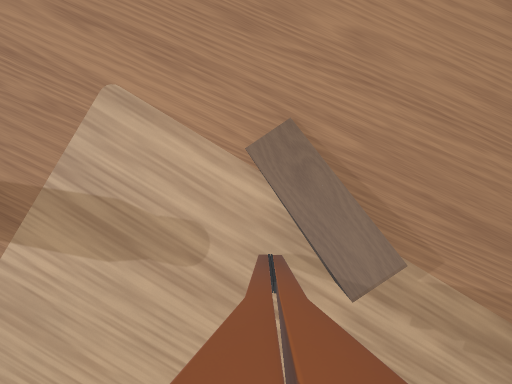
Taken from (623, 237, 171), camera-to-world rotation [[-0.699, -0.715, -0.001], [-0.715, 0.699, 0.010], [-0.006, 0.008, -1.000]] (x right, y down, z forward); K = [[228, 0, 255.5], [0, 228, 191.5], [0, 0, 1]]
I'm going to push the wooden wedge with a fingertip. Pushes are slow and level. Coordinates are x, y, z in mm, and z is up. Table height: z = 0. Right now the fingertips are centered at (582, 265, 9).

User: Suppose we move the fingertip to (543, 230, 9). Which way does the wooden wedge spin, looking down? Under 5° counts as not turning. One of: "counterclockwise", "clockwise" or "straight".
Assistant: counterclockwise

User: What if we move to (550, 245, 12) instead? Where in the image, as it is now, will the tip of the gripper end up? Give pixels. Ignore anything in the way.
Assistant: (323, 273)

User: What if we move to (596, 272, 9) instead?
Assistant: (249, 252)

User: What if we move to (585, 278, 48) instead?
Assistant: (253, 294)

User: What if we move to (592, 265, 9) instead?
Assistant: (260, 248)

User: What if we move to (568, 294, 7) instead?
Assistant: (254, 299)
